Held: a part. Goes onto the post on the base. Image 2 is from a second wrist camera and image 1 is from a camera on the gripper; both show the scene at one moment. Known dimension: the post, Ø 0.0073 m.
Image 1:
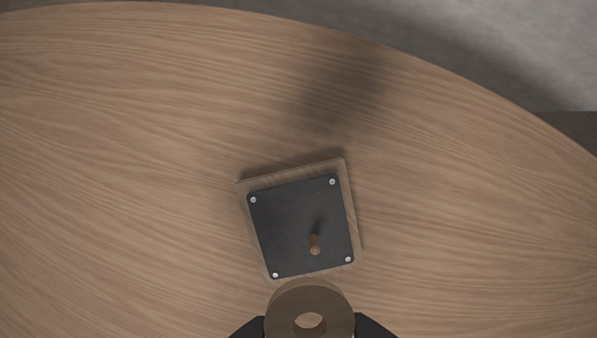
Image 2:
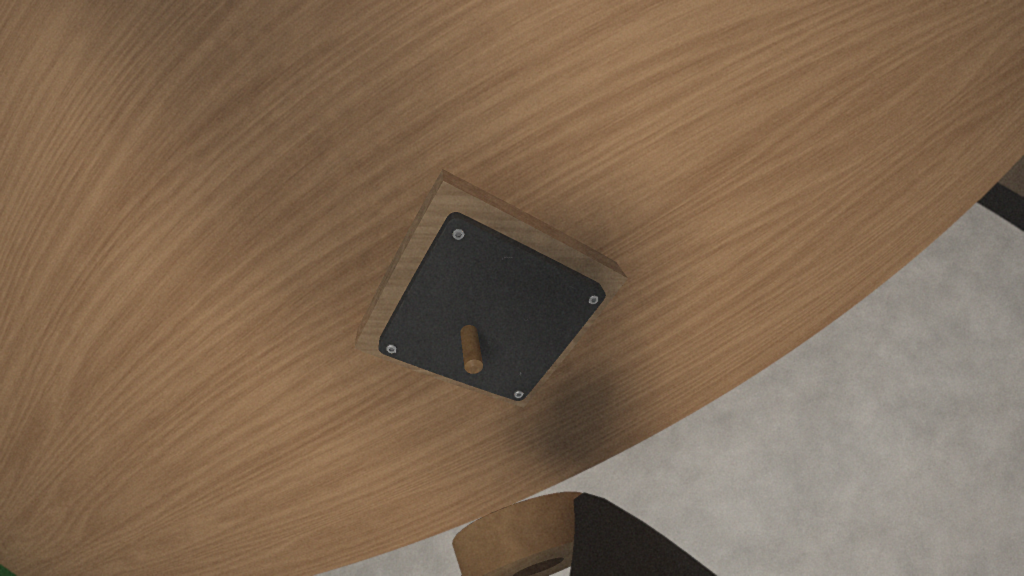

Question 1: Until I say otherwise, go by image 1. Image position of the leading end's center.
[307, 315]

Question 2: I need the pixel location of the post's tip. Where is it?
[315, 251]

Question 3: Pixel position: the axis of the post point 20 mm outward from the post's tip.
[317, 264]

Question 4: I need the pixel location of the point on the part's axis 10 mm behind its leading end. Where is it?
[309, 323]

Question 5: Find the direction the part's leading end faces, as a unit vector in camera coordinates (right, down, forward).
[-0.03, 0.12, 0.99]

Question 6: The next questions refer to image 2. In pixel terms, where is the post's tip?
[474, 369]

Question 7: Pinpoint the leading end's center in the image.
[521, 524]

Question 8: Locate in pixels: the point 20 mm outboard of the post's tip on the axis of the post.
[479, 406]

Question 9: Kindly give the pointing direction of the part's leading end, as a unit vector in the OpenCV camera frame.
[-0.32, -0.65, 0.68]

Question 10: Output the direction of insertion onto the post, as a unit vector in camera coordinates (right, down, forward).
[-0.16, -0.52, 0.84]

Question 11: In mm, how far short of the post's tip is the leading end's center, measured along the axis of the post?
73 mm

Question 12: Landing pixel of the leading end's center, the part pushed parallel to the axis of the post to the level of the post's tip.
[488, 356]

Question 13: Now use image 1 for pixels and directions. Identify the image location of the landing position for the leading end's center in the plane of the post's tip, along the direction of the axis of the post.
[303, 251]

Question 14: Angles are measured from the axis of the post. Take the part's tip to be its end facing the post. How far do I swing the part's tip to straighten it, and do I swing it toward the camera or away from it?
15°, toward the camera

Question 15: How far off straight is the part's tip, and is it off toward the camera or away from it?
15°, away from the camera

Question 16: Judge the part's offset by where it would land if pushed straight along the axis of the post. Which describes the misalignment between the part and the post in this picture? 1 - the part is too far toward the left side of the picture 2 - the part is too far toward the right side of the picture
1
